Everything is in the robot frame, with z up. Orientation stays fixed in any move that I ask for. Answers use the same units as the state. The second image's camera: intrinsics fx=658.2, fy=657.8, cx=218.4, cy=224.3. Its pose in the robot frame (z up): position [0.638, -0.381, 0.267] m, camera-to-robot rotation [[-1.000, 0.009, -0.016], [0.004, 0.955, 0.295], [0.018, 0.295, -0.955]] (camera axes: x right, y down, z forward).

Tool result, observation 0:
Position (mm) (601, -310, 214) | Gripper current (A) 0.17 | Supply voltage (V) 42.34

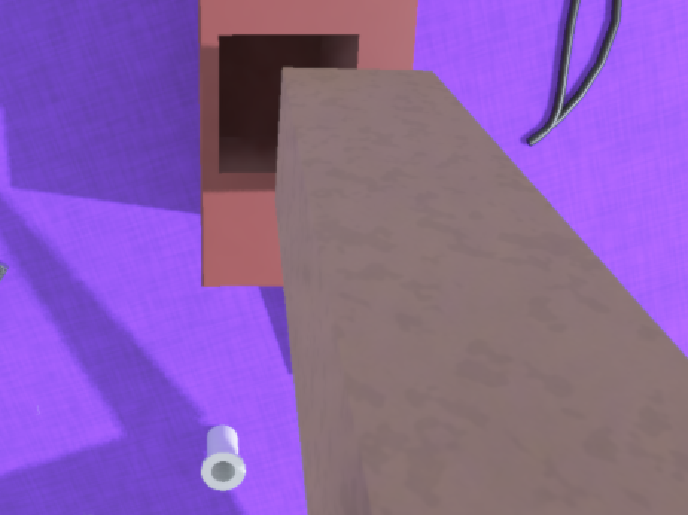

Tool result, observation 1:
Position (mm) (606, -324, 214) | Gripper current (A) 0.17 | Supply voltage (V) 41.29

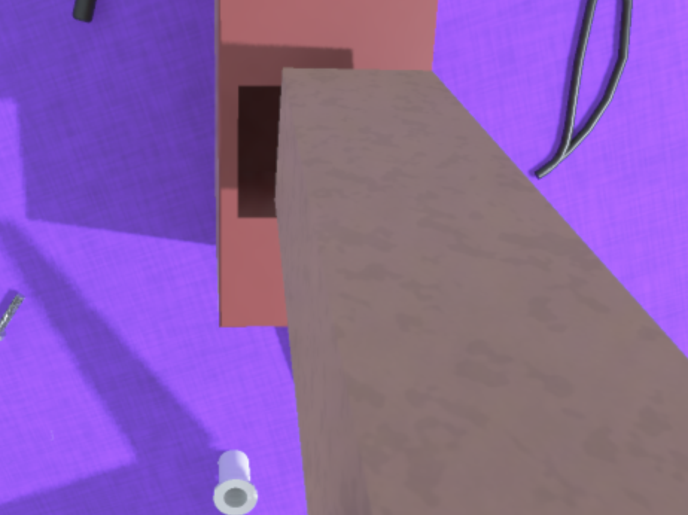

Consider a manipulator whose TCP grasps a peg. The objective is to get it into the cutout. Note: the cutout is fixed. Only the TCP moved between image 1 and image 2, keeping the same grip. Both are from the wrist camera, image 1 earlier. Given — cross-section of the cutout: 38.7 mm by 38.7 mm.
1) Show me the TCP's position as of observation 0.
(601, -310, 214)
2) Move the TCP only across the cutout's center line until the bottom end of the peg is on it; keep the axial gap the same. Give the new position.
(616, -318, 214)
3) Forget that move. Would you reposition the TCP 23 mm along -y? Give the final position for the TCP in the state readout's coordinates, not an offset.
(606, -347, 214)
